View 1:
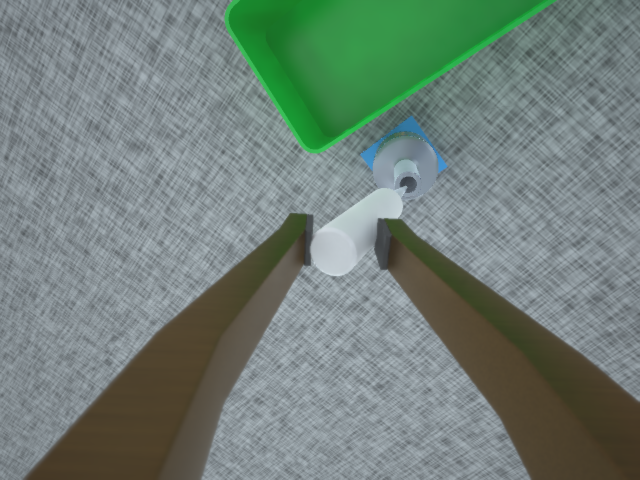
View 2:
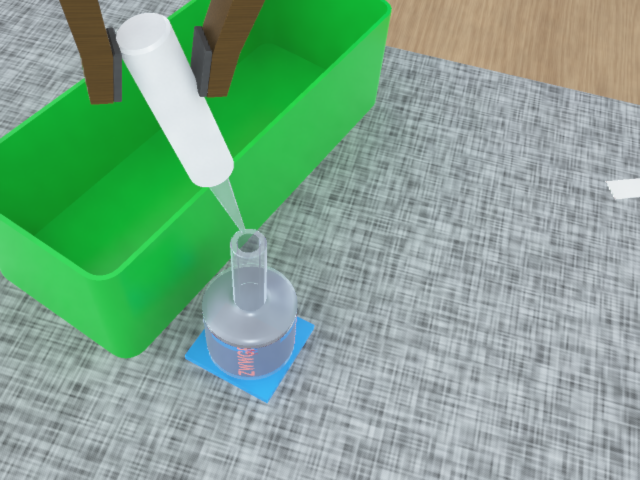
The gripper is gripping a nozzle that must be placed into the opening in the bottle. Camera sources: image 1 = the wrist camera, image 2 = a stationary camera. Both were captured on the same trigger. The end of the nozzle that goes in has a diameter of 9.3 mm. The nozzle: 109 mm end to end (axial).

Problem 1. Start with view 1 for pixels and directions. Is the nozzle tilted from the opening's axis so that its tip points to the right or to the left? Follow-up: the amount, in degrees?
Right, 14.7°
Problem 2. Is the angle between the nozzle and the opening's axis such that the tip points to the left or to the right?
Right
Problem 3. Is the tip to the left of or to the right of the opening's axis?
Left
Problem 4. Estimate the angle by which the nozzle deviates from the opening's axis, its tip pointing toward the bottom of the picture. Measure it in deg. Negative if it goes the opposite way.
0.9
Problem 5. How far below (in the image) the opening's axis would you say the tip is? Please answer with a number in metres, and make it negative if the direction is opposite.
-0.0004
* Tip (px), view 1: [405, 187]
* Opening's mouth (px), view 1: [408, 184]
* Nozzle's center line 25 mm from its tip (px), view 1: [394, 196]
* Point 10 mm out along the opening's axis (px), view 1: [409, 188]
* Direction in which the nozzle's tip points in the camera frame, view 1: [0.42, -0.30, 0.86]
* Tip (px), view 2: [243, 231]
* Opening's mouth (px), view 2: [248, 242]
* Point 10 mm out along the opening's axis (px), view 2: [248, 228]
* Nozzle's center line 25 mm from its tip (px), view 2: [226, 197]
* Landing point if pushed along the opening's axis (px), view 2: [244, 243]
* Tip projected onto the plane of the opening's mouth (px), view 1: [405, 184]
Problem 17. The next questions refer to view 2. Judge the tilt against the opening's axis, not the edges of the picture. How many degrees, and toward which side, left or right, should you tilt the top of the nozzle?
14.2 degrees, right
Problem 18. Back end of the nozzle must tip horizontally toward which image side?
Right
